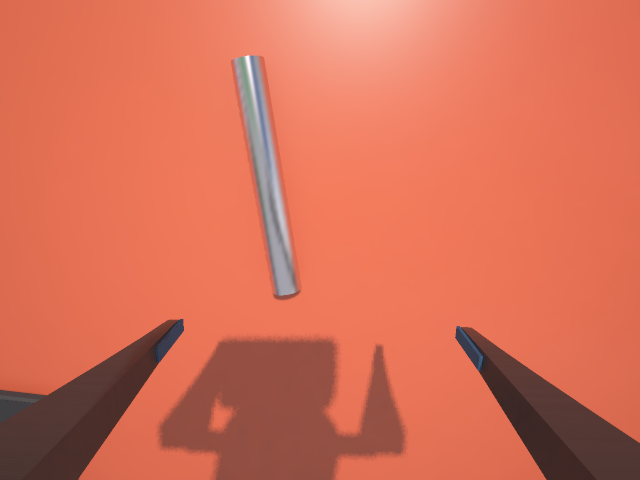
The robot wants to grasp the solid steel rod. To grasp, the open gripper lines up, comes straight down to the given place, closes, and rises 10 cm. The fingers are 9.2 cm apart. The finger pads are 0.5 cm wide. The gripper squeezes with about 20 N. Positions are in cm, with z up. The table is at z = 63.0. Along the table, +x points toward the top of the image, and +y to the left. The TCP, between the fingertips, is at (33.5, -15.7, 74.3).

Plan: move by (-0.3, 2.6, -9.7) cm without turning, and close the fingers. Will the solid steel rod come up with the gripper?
No.
